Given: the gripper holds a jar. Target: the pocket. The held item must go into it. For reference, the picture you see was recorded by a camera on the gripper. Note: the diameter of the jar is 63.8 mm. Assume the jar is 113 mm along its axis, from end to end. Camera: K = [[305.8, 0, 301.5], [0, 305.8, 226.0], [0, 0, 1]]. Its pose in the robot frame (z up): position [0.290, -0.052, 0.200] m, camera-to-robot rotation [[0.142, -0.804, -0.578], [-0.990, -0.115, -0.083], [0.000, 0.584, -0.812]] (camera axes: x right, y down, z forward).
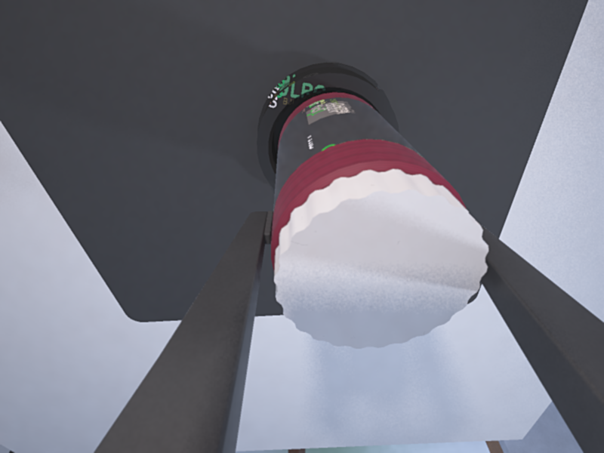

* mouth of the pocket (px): (327, 151)
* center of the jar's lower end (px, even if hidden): (331, 149)
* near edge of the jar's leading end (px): (322, 97)
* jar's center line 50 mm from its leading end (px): (345, 186)
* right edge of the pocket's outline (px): (384, 138)
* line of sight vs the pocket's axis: 22 deg
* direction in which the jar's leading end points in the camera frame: [-0.04, -0.55, 0.83]
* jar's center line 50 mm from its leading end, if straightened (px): (340, 190)
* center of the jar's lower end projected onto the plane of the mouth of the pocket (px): (331, 147)

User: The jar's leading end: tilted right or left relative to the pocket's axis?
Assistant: left

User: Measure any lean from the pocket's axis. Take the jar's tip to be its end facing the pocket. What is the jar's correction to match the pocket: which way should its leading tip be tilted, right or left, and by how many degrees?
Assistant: Right, 3 degrees

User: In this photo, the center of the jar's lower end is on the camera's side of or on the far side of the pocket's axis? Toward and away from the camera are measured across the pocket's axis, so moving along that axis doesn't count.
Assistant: camera's side

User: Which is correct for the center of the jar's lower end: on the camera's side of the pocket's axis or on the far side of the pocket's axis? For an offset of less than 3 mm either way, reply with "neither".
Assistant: neither

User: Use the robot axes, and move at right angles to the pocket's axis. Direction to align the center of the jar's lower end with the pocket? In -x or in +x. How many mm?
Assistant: -x, 3 mm

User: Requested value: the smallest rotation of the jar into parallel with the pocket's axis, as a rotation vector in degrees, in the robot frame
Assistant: [-2, -2, 0]

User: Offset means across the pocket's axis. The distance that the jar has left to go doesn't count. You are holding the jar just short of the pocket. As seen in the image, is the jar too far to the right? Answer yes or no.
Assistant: Yes

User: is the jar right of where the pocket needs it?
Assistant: yes

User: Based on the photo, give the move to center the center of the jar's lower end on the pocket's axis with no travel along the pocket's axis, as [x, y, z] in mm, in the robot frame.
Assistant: [-2.6, 1.9, 0.0]

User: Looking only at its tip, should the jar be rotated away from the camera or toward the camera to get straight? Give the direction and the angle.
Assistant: Toward the camera, 2°

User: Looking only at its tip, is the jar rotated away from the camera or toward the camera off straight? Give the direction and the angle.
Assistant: Away from the camera, 2°

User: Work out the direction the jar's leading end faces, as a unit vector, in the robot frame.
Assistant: [-0.04, 0.03, -1.00]
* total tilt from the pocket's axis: 3 deg
